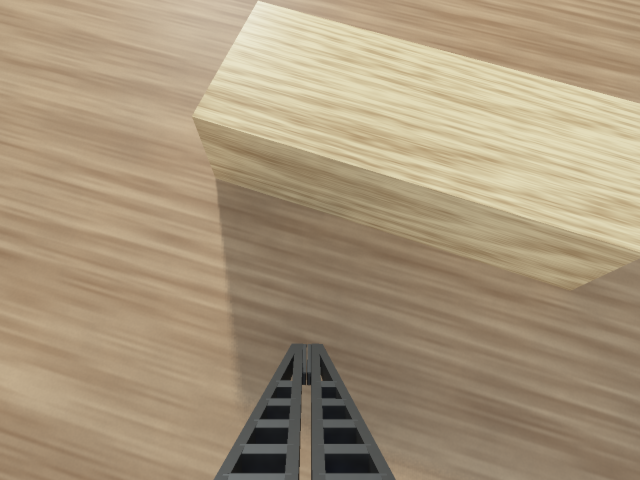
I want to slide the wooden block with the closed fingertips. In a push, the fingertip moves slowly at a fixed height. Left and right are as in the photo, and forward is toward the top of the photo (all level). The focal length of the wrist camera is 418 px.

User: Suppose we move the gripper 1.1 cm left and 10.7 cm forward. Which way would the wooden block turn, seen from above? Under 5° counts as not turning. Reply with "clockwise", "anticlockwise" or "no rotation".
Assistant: clockwise

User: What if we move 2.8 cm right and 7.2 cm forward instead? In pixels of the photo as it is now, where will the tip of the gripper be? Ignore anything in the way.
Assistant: [386, 151]

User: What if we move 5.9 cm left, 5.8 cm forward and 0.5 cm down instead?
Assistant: [146, 187]

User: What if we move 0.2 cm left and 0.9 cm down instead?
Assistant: [302, 353]
